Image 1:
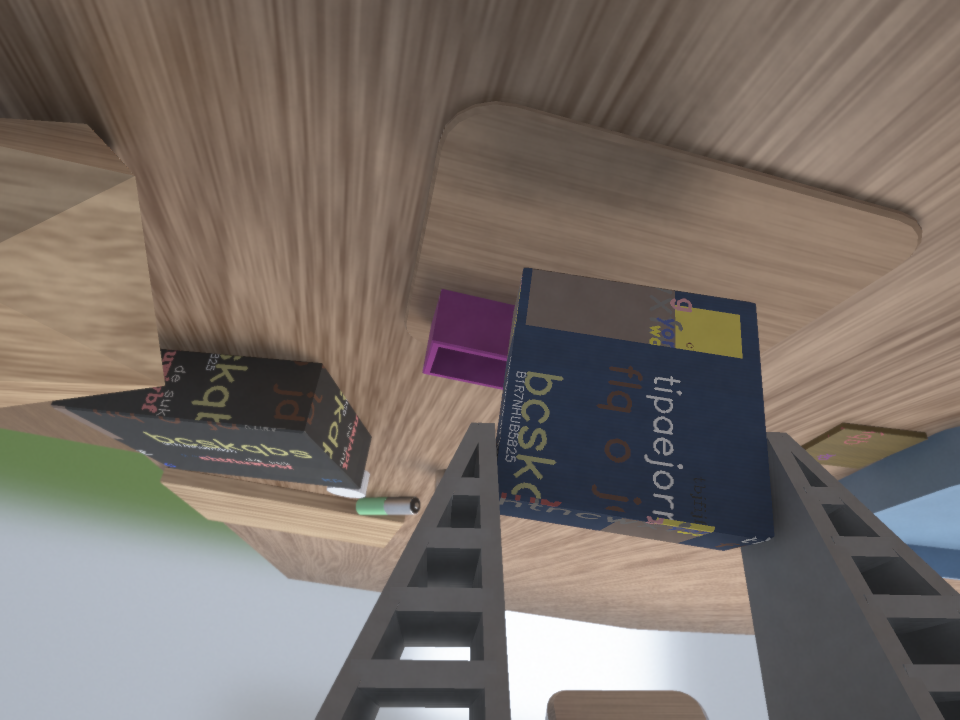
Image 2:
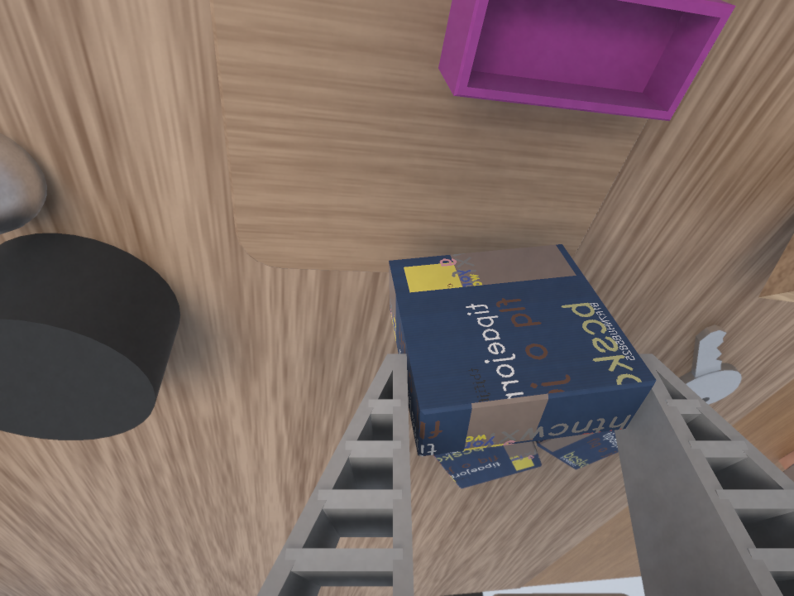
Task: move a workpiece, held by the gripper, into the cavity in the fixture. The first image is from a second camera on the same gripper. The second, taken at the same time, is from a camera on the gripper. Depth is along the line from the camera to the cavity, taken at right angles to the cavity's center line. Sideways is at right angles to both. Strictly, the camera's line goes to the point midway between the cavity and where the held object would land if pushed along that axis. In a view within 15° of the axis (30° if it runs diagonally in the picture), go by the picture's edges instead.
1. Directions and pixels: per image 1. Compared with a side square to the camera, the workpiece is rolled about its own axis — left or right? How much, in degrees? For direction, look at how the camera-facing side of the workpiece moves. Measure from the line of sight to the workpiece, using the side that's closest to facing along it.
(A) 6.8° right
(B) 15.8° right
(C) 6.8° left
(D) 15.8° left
B
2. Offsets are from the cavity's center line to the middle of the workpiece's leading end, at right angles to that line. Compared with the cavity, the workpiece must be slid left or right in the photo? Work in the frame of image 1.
Left
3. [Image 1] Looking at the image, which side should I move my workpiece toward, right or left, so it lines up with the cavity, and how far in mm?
Left, 20.7 mm
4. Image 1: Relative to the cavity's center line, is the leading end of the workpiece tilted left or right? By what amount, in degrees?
right, 1.5°
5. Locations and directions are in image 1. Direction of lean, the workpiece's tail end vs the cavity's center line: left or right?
left
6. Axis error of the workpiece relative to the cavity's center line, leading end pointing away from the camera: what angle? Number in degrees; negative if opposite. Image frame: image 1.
-1.1
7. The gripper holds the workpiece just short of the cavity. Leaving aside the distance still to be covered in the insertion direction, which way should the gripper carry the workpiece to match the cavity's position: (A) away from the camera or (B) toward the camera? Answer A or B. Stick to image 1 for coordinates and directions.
A
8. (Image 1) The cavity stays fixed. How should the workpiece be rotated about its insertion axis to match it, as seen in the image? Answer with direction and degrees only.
clockwise 9.1 degrees
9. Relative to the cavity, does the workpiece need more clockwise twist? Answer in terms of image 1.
Yes.
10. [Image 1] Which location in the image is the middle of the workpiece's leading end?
(626, 304)
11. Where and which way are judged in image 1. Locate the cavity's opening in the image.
(510, 376)
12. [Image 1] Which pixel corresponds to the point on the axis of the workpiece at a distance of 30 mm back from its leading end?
(619, 491)
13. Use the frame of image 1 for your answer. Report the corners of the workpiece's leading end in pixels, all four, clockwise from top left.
(526, 267), (750, 301), (714, 338), (517, 307)
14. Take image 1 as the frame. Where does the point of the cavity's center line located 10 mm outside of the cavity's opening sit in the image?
(506, 416)
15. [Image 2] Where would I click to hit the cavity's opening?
(591, 53)
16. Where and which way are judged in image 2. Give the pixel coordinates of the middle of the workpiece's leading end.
(472, 275)
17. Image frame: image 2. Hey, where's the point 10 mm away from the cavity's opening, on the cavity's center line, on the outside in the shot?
(622, 75)
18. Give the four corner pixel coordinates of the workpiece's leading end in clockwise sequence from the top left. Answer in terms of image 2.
(391, 260), (558, 244), (545, 288), (391, 304)
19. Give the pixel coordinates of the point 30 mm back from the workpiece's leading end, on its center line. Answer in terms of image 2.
(522, 396)
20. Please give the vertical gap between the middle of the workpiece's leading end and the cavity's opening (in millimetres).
3.8 mm
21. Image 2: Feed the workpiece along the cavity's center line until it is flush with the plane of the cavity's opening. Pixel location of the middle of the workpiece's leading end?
(468, 263)
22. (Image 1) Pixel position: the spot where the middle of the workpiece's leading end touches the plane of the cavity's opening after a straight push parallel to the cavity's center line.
(626, 285)
